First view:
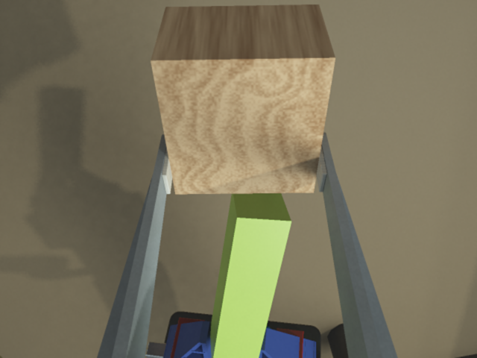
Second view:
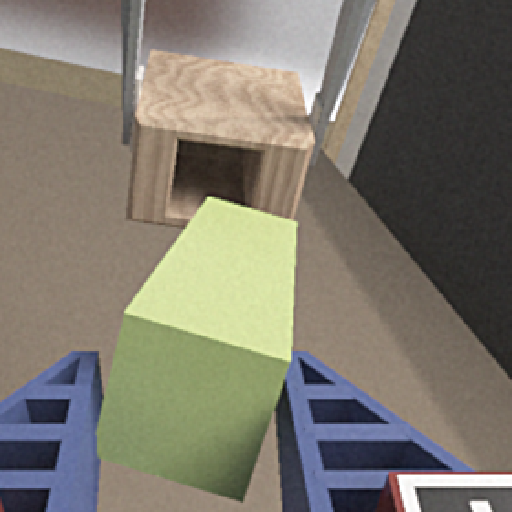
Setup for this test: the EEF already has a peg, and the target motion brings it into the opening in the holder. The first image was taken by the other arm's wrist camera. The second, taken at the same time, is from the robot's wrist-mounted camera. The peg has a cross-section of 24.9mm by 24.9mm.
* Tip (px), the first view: (260, 204)
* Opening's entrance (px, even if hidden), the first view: (242, 165)
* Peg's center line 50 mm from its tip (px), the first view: (244, 285)
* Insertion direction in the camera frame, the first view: [-0.02, -0.70, -0.71]
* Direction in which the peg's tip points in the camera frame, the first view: [0.14, -0.88, -0.46]
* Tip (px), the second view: (240, 252)
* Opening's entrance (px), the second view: (213, 184)
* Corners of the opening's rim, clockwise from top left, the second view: (177, 140), (262, 152), (246, 225), (167, 214)
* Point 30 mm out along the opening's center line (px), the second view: (212, 236)
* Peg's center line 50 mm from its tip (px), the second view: (220, 309)
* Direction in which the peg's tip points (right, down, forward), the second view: [0.15, -0.33, 0.93]
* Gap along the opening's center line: 29.8 mm
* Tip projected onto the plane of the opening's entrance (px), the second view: (238, 199)
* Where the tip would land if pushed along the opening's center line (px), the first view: (261, 158)

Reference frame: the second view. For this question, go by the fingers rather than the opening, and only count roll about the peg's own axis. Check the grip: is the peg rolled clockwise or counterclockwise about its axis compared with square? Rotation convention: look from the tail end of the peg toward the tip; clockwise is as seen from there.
Clockwise

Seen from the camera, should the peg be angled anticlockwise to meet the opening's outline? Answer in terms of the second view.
Yes

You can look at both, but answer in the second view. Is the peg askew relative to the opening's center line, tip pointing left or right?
Right

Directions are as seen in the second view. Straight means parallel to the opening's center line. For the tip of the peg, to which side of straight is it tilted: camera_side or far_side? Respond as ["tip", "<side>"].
["tip", "far_side"]

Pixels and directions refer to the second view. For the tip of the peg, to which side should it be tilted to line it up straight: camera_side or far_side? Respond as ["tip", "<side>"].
["tip", "camera_side"]

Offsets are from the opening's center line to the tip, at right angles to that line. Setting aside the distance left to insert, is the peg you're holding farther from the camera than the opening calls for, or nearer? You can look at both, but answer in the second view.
Farther

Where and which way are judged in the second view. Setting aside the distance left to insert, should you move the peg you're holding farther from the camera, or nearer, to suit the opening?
Nearer

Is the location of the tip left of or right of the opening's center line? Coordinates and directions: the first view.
Right
